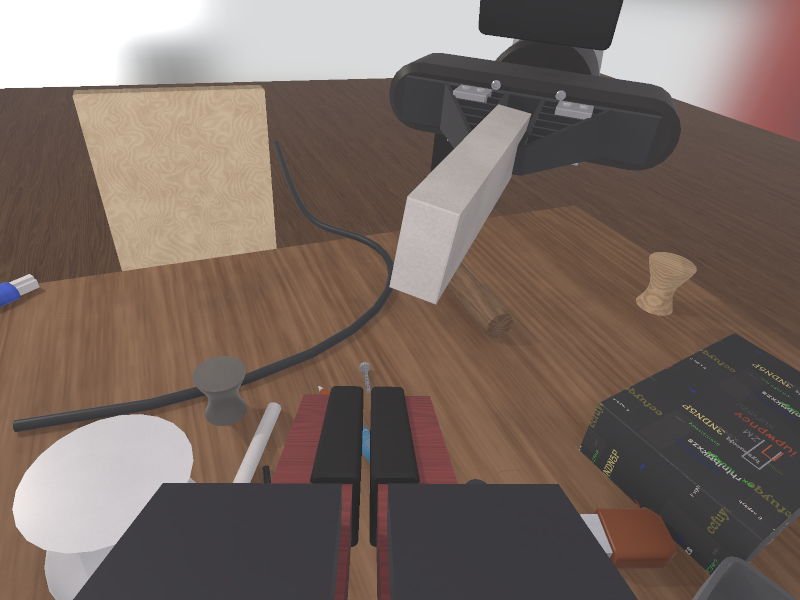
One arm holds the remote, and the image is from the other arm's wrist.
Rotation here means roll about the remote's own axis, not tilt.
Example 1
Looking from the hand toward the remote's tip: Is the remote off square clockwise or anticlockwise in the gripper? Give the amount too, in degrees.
anticlockwise, 5.9 degrees

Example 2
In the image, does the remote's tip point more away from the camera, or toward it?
toward

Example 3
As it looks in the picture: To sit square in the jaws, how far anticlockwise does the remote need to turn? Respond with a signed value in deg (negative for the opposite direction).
+5.9

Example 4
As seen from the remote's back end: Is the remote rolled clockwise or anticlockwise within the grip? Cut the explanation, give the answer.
anticlockwise

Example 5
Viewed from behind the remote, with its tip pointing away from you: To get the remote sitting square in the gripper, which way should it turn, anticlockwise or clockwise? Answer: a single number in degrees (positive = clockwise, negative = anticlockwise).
+5.9
